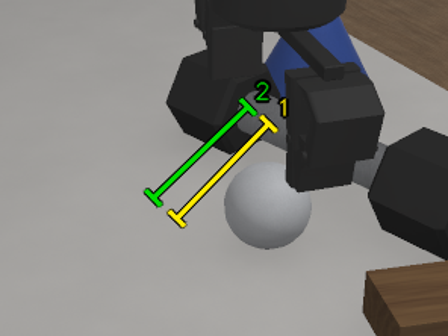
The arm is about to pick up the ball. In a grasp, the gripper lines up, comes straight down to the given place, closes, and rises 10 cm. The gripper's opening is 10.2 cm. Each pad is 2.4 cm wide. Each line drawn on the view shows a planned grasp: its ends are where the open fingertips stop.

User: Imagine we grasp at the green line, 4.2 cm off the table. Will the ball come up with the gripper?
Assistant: No.
